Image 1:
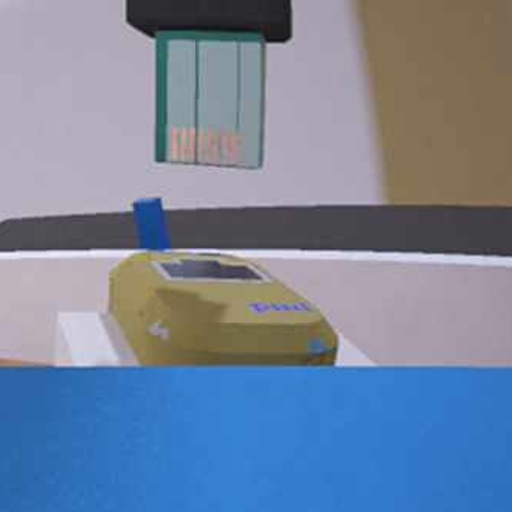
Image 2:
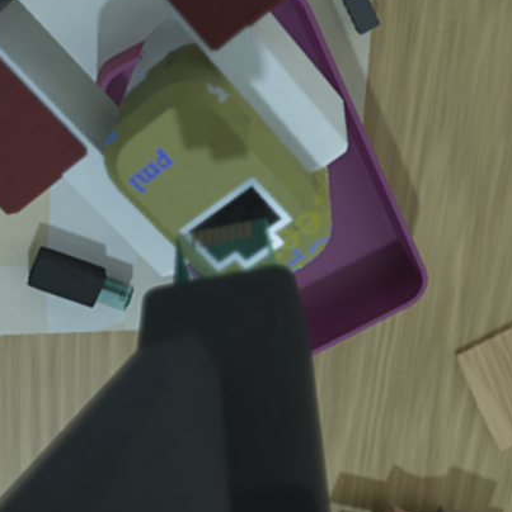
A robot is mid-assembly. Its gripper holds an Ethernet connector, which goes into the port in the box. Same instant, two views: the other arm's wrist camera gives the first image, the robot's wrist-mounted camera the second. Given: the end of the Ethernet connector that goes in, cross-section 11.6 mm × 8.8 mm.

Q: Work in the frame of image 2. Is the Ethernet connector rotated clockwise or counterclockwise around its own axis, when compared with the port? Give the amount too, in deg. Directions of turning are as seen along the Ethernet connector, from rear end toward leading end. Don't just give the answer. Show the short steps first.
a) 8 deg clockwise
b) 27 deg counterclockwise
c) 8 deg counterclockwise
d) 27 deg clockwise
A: Across its leading end, its midline runs from [183, 255] to [271, 237]
Matched to the port, that would run from [193, 270] to [261, 221]
So it's rolled about 27° clockwise
Answer: d

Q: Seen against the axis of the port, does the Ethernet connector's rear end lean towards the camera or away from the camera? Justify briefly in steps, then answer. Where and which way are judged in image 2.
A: If it were straight, the Ethernet connector would be seen about 30° from end-on
It's seen about 34° from end-on
Its rear end leans 34 - 30 = 4° away from the camera, so its leading end points towards the camera
Answer: Away

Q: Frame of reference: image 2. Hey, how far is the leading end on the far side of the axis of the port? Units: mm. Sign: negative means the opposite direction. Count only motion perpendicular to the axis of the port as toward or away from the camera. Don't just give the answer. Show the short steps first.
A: Image 2: leading end at [226, 246], port at [235, 225]
Image 1: leading end at [210, 165], port at [210, 271]
Let g be the gap along the axis, d the offset away from image 2's camera, and s the offset to the right in image 2
s ≈ -0.8 mm
In image 2 it looks 2.8 mm out along the axis: 0.49 g + 0.87 d + 0.01 s = 2.8
In image 1 it looks 12.0 mm out along the axis: 0.97 g + 0.22 d + 0.1 s = 12.0
Solving: g = 13.4 mm, d = -4.3 mm
Answer: -4.3

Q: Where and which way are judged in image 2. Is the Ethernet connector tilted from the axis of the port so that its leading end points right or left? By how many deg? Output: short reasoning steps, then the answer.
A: Leading end at [226, 246]
30 mm back along its center line: [228, 409]
If it were straight, that would be at [211, 395]
The difference has a component of 17.4 px right
At about 9.8 px/mm, that's 17.4 / 9.8 = 1.8 mm
Its rear end leans asin(1.8 / 30) = 3° that way, so its leading end points left
Answer: 3 deg left

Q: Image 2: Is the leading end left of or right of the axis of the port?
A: Left

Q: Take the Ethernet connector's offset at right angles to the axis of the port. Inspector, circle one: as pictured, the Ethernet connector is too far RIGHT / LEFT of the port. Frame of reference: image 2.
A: Left
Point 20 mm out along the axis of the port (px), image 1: [222, 106]
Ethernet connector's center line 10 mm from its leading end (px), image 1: [212, 77]
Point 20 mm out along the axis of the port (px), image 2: [228, 302]
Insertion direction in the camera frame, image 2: [0.05, -0.48, 0.87]
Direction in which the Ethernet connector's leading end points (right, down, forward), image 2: [0.00, -0.54, 0.84]
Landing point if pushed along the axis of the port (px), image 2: [231, 198]
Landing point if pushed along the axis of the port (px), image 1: [200, 279]
